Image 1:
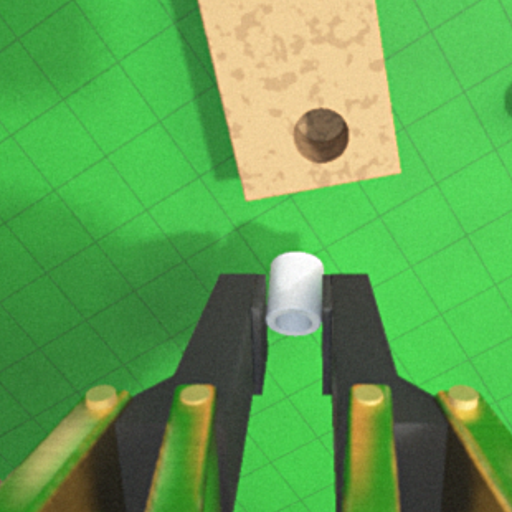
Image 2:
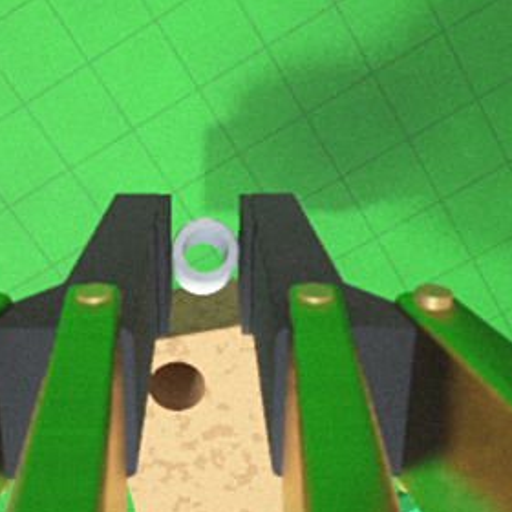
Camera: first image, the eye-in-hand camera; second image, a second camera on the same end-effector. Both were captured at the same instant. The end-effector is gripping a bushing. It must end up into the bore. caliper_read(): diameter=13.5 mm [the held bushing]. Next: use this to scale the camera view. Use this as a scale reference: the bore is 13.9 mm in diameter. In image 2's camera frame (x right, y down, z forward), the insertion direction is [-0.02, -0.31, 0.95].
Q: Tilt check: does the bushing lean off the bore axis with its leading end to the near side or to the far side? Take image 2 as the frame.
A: Far side

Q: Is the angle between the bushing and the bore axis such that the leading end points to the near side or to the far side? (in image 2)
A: Far side

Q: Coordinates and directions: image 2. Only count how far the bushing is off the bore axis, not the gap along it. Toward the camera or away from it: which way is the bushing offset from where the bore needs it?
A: Toward

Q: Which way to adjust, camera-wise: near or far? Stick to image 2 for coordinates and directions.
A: Far.

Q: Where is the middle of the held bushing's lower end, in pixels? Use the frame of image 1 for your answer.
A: (297, 268)

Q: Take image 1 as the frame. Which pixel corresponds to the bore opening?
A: (321, 136)

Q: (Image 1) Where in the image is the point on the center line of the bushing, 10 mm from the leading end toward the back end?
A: (295, 301)

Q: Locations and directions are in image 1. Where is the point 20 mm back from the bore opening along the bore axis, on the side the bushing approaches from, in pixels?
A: (322, 154)

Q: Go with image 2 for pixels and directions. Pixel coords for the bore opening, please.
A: (177, 386)

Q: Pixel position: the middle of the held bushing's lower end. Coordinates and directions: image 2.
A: (202, 263)

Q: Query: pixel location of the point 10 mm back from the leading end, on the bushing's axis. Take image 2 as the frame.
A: (204, 255)

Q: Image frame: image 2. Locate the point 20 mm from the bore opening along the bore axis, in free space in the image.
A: (173, 438)

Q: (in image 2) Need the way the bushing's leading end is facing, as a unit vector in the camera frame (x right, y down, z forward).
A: [-0.06, 0.24, 0.97]

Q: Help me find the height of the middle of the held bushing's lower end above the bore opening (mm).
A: 4

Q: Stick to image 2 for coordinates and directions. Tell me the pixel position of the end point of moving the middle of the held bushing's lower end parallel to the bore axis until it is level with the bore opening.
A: (202, 256)

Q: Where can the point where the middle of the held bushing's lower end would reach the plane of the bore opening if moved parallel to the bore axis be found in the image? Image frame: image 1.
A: (297, 262)
